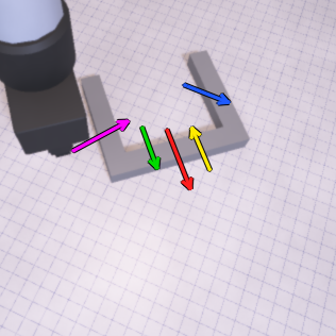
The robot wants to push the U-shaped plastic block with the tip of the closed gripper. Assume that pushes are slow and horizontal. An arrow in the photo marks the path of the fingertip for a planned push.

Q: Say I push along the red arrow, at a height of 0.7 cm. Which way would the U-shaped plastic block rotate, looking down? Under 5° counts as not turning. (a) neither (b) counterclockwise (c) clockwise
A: a
